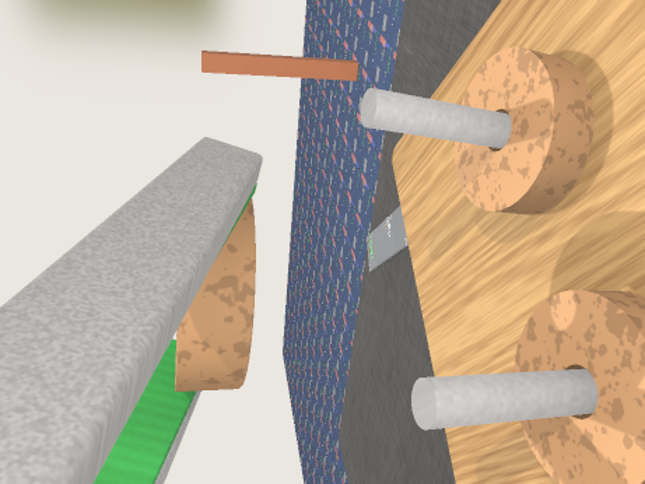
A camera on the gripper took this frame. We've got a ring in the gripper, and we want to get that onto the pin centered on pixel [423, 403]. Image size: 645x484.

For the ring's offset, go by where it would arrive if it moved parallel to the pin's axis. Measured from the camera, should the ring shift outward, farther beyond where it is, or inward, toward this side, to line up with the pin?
Inward
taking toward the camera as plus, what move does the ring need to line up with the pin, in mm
+26 mm
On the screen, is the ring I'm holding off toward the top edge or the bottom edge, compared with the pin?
top
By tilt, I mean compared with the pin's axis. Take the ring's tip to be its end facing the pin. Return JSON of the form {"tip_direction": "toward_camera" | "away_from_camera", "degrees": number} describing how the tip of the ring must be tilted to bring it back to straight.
{"tip_direction": "away_from_camera", "degrees": 7}
